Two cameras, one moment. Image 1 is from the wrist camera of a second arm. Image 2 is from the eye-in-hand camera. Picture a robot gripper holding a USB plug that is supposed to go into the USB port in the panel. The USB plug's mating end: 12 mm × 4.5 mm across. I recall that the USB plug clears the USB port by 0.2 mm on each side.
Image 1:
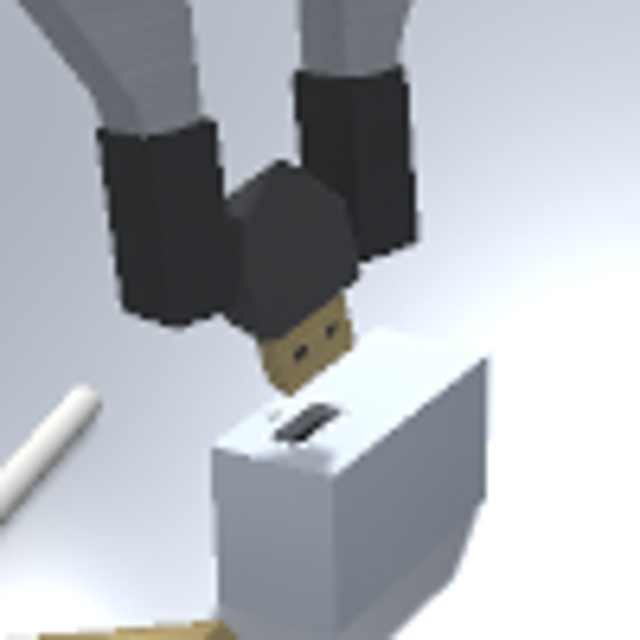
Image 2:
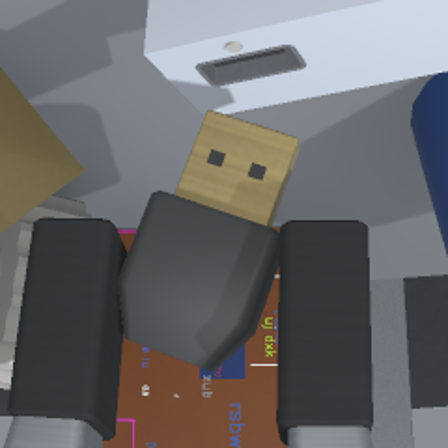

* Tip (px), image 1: (312, 365)
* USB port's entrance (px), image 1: (307, 423)
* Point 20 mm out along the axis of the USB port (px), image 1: (303, 282)
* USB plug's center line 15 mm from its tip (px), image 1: (289, 280)
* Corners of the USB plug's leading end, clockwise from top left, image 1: (267, 384), (335, 332), (358, 346), (290, 399)
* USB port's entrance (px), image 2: (250, 66)
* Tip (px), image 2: (254, 128)
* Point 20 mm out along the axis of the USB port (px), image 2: (249, 211)
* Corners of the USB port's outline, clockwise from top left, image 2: (198, 66), (289, 46), (303, 66), (214, 84)
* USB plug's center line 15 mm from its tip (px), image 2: (212, 240)
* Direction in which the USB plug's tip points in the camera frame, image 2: [0.32, -0.90, 0.30]
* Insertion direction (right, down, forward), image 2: [-0.03, -0.89, 0.46]
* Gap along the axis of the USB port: 8.6 mm
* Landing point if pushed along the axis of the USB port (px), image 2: (254, 69)
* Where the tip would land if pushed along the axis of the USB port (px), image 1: (314, 424)
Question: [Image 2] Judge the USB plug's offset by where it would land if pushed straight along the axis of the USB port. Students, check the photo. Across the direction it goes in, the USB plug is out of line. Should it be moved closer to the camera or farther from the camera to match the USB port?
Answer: Closer
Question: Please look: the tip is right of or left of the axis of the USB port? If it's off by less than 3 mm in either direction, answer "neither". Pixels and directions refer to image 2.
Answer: neither
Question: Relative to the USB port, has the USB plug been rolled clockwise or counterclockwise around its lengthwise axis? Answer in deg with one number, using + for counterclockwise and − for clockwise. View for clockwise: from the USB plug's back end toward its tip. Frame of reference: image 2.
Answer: -19.2
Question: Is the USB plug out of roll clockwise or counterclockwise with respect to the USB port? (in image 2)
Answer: Clockwise
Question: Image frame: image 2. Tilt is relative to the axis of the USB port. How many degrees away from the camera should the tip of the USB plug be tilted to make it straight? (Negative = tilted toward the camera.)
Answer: 10.3°
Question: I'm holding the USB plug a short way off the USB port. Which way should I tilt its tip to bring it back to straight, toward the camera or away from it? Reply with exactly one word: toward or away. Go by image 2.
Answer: away
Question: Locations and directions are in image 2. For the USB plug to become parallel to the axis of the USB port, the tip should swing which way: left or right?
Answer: Left
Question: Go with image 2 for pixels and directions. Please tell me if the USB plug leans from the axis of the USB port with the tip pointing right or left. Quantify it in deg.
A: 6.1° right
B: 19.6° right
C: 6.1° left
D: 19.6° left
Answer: B
